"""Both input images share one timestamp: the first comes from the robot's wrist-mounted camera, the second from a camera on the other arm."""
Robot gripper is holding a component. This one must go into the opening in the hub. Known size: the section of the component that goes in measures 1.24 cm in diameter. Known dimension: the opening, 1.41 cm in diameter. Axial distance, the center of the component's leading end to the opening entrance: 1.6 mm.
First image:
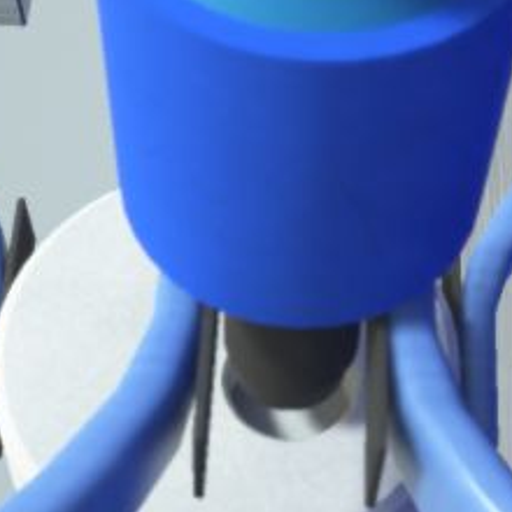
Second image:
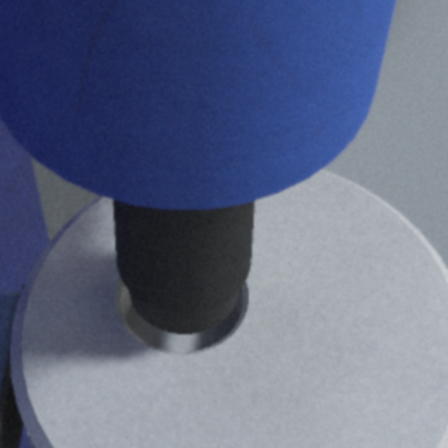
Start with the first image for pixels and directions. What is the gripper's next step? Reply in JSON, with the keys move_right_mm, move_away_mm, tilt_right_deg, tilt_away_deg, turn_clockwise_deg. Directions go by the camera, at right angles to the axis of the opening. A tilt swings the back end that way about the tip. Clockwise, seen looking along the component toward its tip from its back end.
{"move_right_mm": 0.3, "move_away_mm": -0.7, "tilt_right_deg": 0, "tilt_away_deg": 1, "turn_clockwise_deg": 0}
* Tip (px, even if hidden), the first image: [289, 366]
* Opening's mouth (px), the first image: [291, 378]
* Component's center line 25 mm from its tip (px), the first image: [297, 240]
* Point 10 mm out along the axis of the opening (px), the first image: [295, 331]
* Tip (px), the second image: [184, 293]
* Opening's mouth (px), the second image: [182, 295]
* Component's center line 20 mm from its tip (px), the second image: [184, 180]
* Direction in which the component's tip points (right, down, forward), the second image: [-0.06, 0.52, 0.85]
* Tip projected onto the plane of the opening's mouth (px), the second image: [184, 300]
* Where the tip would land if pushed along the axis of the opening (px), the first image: [288, 373]
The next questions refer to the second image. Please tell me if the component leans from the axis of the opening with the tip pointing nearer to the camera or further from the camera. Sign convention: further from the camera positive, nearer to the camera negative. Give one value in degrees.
-1
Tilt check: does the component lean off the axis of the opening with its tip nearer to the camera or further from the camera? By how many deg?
Nearer, 1 degree
